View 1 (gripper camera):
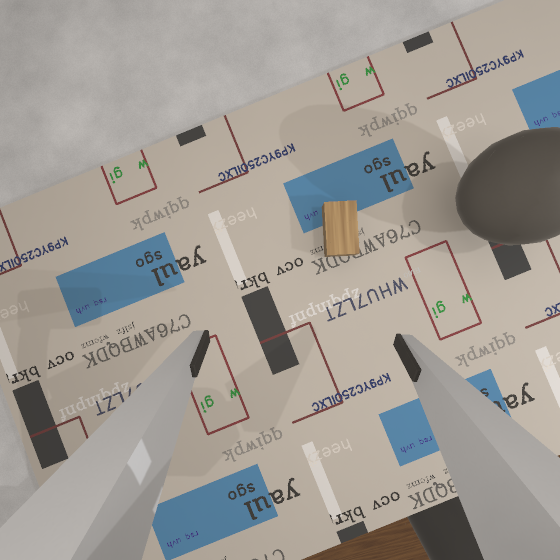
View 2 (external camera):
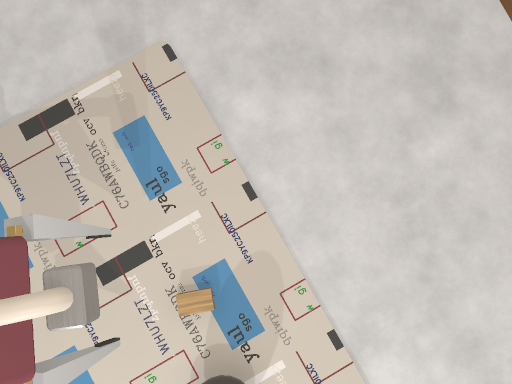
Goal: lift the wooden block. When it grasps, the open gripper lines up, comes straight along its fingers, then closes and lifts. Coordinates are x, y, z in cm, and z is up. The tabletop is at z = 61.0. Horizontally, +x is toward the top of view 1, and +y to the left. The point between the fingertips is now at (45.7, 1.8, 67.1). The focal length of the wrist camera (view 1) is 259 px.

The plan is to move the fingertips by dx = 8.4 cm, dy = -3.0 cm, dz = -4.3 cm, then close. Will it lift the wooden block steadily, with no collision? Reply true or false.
false

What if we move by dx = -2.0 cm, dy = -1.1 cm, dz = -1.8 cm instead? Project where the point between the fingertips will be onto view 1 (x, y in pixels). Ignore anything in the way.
(318, 365)

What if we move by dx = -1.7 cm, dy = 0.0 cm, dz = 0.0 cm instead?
(301, 370)

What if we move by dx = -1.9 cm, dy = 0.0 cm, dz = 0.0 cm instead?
(301, 374)

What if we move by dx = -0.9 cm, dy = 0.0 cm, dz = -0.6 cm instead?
(300, 352)
